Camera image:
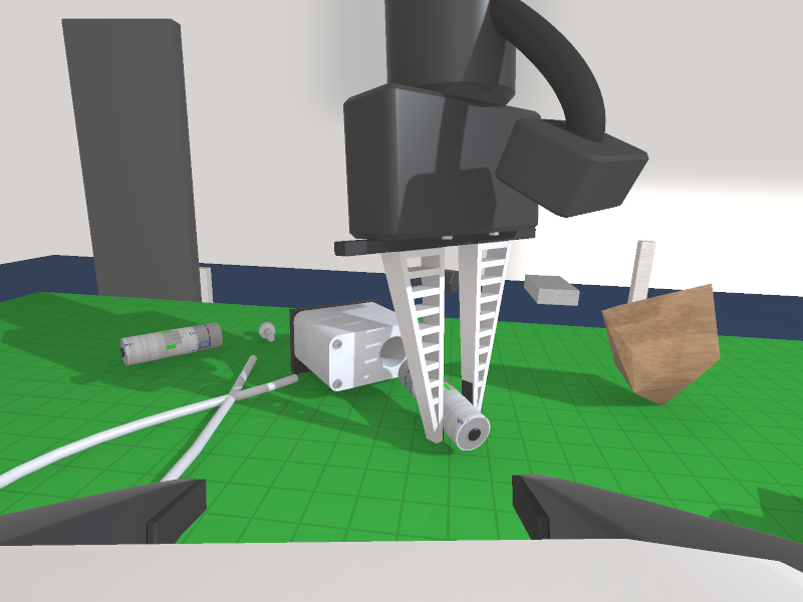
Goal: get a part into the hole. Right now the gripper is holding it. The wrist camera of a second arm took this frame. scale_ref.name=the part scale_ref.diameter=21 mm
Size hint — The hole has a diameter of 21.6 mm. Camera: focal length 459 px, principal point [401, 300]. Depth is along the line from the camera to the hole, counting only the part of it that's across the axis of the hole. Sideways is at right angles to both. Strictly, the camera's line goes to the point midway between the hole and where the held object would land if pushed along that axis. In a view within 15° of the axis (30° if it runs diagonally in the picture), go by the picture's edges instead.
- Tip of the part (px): [412, 370]
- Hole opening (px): [394, 352]
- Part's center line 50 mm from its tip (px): [453, 412]
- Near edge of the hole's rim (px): [383, 345]
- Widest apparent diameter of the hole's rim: 32 px
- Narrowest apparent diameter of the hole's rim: 25 px
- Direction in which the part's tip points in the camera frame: [-0.43, -0.34, 0.84]
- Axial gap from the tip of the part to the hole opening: 21.0 mm
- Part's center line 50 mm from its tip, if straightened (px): [463, 402]
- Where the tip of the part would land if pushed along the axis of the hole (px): [394, 359]

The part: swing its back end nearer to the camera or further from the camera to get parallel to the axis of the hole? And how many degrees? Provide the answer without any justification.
Further, 3°

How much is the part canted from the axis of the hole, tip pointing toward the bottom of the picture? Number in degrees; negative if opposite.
-9

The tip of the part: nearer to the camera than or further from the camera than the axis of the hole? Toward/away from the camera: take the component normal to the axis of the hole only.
Further
